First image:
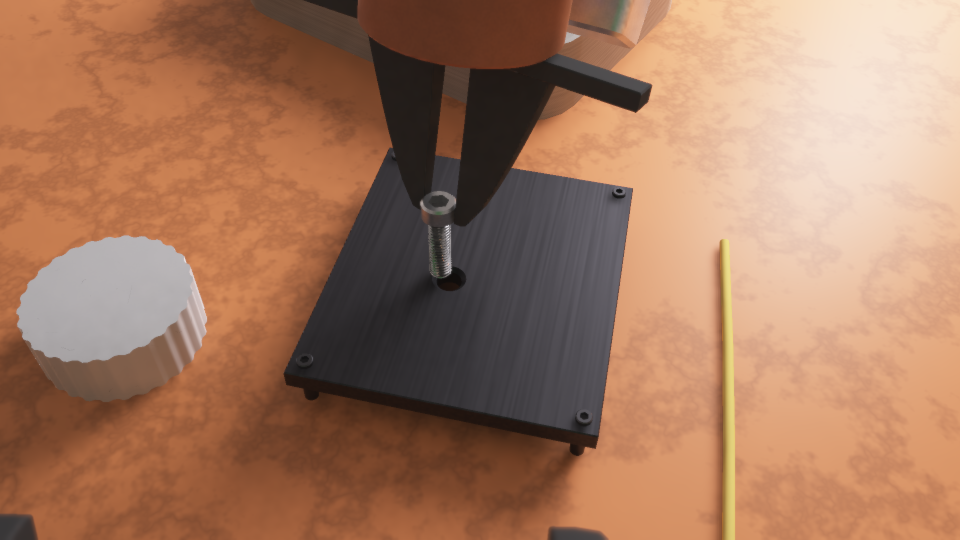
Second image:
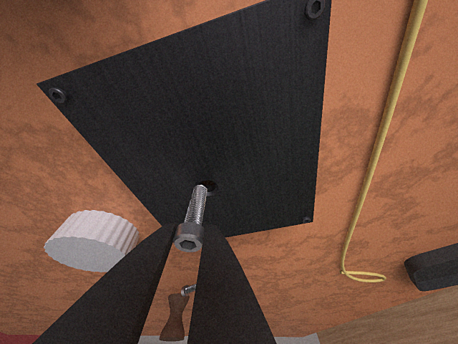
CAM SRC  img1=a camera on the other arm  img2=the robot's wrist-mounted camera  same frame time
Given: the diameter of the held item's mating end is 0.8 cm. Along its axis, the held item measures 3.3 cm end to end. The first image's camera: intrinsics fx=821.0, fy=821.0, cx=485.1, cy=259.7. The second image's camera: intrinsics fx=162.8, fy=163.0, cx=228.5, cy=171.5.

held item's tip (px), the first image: (440, 271)
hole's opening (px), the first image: (449, 278)
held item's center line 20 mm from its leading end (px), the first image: (439, 230)
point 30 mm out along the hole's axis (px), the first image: (449, 219)
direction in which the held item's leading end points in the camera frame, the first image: [-0.02, 0.72, 0.69]
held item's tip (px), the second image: (200, 189)
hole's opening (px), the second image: (207, 188)
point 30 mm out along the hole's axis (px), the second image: (202, 236)
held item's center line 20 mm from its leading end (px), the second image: (194, 218)
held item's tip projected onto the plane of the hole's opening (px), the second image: (200, 187)
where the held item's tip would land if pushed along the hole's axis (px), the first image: (440, 274)

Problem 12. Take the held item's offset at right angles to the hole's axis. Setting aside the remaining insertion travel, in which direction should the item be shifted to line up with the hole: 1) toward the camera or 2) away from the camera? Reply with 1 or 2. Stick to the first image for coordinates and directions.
1

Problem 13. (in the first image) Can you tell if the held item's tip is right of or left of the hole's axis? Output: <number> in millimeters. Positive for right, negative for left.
-3.1

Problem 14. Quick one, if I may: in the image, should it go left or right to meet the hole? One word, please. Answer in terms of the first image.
right

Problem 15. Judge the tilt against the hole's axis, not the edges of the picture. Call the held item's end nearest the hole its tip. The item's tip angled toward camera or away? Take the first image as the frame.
toward

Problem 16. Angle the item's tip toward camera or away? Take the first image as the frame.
away

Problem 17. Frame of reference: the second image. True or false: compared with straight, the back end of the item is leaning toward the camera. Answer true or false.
true

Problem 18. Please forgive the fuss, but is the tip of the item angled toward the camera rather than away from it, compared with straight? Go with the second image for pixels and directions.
No
